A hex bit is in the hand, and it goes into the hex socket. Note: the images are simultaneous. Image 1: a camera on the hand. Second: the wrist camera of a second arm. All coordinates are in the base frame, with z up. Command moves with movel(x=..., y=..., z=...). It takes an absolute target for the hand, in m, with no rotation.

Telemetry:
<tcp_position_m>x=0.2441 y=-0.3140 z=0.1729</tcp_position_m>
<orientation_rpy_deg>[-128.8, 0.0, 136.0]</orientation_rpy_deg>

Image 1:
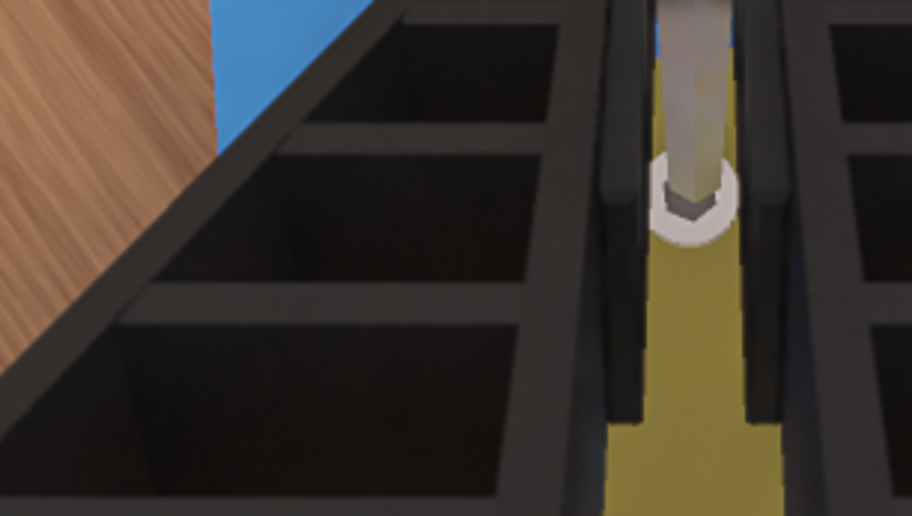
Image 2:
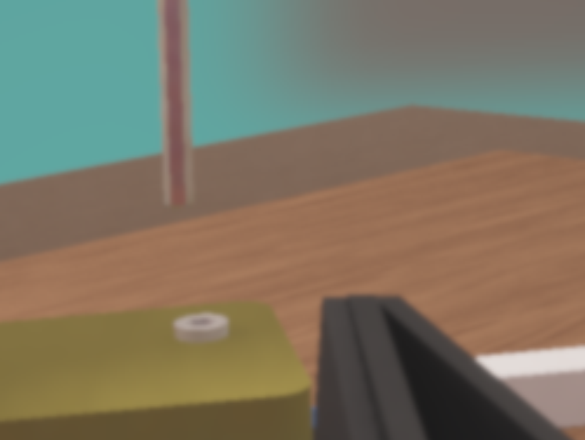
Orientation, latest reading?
[-128.8, 0.0, 136.0]
